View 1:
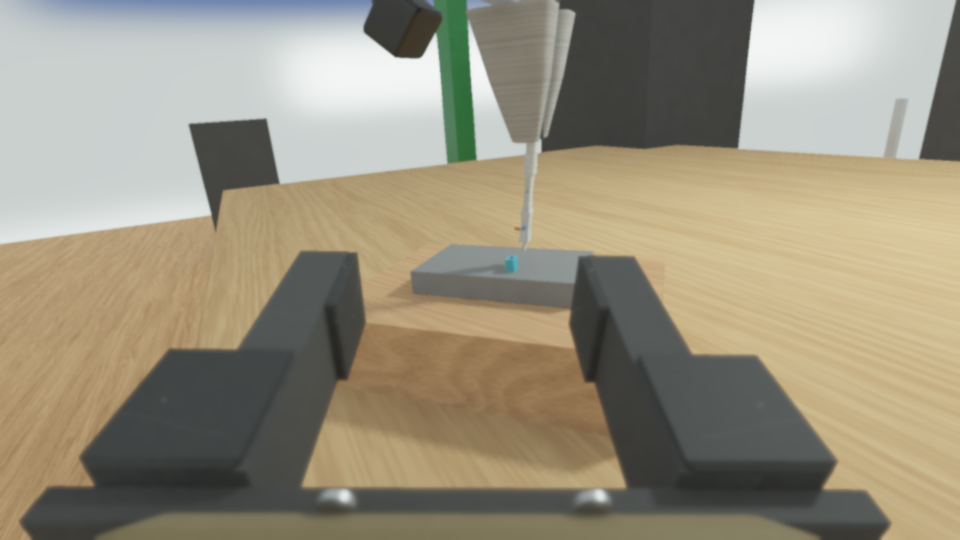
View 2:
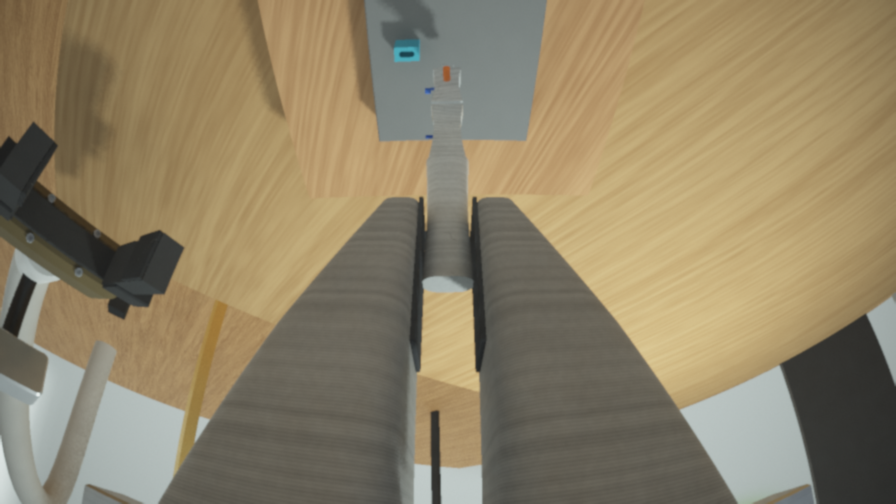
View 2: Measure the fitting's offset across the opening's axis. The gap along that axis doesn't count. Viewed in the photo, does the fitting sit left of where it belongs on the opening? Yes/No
No
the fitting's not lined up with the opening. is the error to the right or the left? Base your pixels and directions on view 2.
to the right
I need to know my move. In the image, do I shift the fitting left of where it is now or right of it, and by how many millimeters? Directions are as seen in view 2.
Left of it, 12 mm
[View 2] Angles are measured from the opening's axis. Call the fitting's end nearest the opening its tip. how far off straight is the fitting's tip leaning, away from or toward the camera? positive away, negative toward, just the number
-7°
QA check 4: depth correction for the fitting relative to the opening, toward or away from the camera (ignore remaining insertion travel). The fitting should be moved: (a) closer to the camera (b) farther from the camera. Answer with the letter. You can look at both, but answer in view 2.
a
